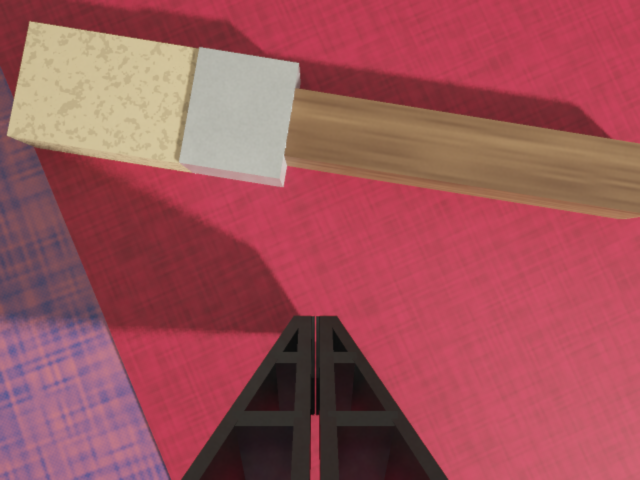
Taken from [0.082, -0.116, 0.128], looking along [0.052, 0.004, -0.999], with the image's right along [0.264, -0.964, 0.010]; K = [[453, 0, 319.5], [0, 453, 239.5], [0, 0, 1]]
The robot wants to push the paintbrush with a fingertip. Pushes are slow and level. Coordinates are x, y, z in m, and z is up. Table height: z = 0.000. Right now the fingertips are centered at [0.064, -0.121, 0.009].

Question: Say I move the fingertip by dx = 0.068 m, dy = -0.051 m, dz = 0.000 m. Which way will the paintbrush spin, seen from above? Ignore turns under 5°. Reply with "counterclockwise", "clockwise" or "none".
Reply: counterclockwise

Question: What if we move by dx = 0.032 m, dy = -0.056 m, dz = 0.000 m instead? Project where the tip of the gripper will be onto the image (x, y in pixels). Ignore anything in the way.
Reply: [552, 271]

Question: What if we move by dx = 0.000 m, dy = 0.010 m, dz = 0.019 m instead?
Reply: [269, 336]

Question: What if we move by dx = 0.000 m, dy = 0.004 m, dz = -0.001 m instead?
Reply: [300, 330]

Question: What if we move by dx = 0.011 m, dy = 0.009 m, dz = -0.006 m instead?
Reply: [295, 283]
